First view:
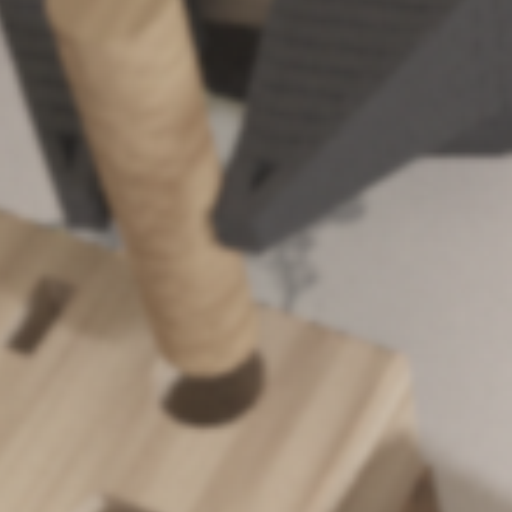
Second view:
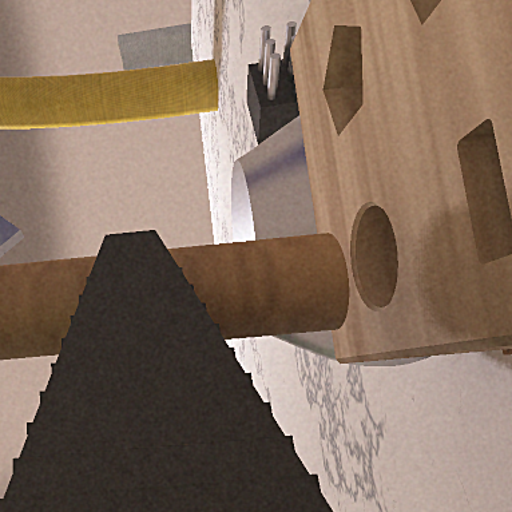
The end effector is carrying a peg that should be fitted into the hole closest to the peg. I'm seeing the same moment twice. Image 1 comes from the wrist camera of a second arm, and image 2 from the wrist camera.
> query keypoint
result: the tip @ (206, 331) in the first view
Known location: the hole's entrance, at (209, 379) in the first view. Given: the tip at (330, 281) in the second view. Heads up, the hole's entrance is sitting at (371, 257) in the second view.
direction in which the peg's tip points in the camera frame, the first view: [0.06, 0.47, 0.88]
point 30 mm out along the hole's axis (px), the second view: (168, 276)
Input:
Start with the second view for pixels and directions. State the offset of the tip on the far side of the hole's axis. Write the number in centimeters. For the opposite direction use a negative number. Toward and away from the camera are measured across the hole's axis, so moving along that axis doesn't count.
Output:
-0.13
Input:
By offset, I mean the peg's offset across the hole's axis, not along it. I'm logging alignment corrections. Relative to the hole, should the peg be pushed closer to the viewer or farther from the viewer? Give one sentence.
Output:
It should be pushed farther from the viewer.
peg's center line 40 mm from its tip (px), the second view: (59, 307)
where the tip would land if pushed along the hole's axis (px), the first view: (215, 360)
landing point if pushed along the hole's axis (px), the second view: (377, 276)
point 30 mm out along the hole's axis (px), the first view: (169, 242)
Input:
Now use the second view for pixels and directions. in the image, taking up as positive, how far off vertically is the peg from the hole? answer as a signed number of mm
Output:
-3.0 mm
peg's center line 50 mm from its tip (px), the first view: (133, 71)
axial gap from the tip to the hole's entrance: 0.68 cm
